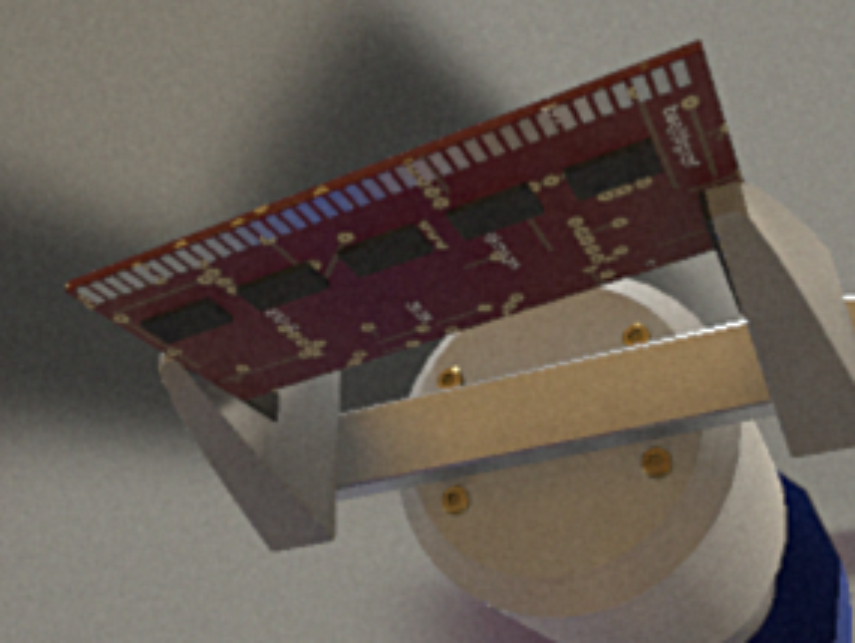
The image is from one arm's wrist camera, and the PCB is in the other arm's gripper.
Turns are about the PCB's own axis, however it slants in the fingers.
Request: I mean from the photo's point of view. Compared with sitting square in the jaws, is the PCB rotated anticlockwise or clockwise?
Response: anticlockwise
